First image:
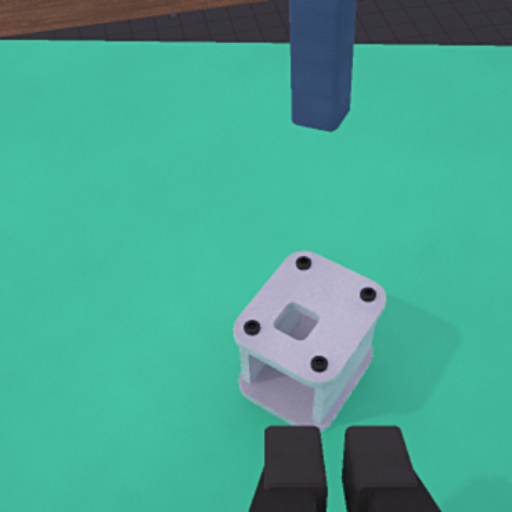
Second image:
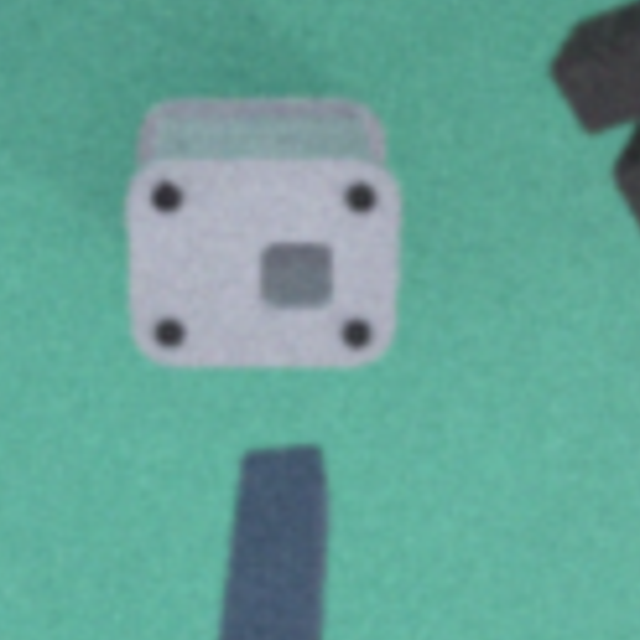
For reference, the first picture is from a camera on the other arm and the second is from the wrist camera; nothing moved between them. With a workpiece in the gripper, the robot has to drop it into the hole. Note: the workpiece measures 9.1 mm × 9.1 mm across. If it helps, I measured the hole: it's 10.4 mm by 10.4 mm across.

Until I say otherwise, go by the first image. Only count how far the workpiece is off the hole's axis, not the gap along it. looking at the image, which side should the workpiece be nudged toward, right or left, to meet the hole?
left

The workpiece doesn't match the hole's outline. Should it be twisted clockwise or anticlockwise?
clockwise

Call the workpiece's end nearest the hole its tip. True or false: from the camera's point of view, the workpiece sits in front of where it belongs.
False

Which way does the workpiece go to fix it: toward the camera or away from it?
Toward the camera, 1.8 mm.

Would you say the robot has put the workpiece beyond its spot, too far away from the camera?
Yes

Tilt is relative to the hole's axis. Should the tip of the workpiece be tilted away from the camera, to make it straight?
Yes

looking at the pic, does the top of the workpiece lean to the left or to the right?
left

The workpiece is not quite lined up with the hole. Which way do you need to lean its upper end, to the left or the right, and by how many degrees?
To the right, 2.5°
